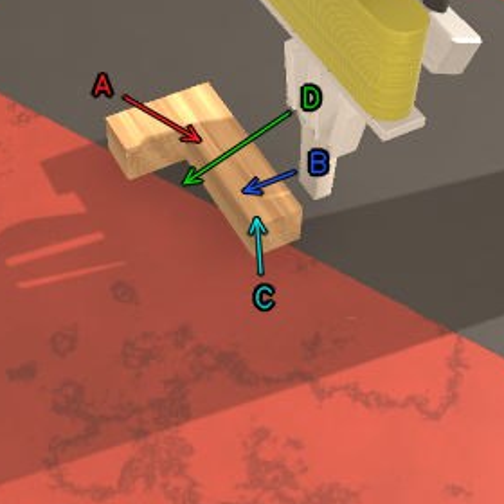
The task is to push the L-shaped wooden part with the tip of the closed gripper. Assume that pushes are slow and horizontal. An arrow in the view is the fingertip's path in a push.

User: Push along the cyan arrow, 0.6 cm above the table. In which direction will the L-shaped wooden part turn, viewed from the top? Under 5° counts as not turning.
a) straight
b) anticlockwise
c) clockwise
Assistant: b
